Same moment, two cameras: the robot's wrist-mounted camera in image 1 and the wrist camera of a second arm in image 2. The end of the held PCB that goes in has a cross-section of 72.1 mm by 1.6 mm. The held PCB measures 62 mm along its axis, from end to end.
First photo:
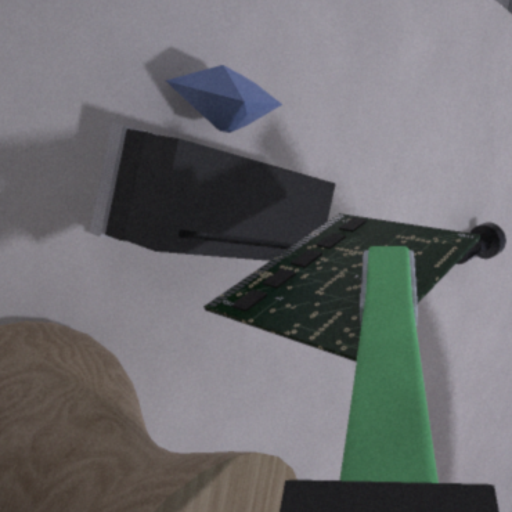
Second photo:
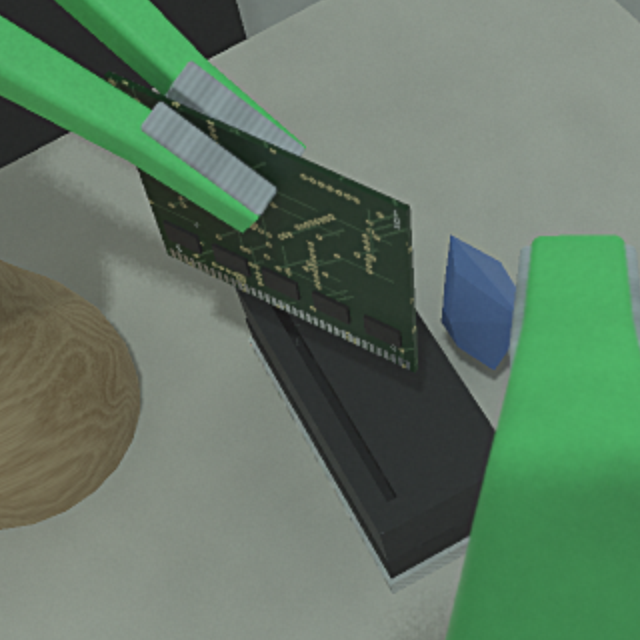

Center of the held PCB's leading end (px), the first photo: (280, 255)
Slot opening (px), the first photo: (254, 242)
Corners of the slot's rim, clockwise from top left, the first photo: (180, 229), (312, 245), (310, 252), (178, 237)
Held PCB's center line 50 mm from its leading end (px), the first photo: (395, 281)
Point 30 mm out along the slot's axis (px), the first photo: (309, 258)
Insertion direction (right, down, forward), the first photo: [-0.80, -0.20, 0.57]
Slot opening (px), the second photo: (327, 389)
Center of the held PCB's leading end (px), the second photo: (290, 310)
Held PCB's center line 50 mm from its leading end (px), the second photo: (261, 177)
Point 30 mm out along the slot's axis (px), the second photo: (309, 330)
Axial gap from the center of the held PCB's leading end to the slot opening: 25.1 mm
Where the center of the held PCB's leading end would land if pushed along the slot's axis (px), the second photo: (306, 360)
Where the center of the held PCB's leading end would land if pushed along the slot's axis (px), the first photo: (234, 241)
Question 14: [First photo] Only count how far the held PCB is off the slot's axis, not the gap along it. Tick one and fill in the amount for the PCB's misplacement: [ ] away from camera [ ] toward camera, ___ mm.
Toward camera, 10.5 mm
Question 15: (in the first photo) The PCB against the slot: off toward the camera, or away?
toward the camera
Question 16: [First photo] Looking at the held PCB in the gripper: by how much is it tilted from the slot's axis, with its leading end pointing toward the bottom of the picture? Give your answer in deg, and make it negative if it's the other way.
3
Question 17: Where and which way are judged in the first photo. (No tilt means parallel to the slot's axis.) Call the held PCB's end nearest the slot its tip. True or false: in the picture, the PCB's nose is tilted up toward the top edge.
False
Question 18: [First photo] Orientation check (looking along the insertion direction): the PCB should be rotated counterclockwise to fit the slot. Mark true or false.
False
